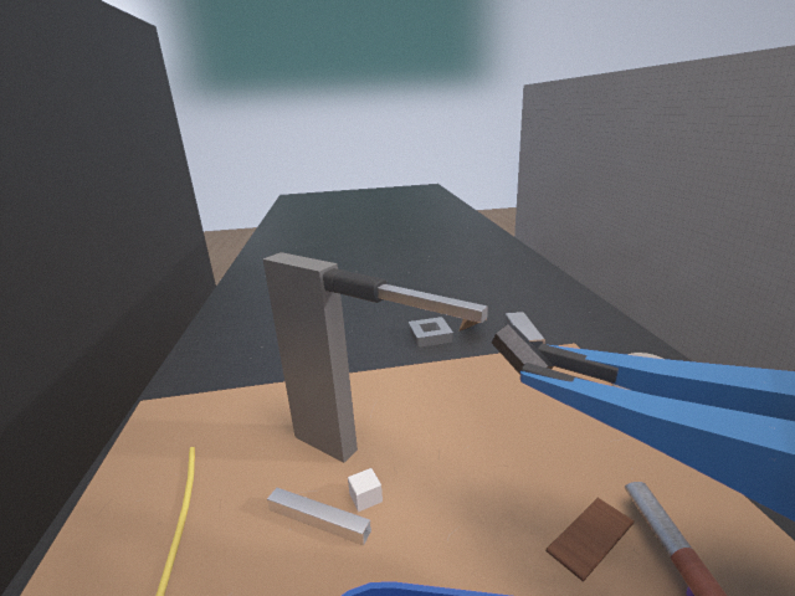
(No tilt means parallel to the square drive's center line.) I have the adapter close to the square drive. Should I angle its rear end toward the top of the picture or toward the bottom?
Top
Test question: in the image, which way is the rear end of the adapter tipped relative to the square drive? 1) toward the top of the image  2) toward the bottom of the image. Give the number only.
2
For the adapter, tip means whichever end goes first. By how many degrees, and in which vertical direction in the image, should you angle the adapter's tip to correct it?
31° down
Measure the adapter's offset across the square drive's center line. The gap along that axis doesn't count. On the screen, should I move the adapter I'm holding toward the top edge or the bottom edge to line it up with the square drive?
top
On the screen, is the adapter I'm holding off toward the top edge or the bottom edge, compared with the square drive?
bottom
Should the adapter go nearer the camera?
Yes
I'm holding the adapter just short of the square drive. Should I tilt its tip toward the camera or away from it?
Toward the camera.
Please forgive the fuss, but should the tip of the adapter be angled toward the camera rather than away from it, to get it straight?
Yes
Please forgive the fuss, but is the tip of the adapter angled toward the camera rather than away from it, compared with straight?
No
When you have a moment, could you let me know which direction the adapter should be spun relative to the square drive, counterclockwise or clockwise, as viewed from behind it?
Counterclockwise
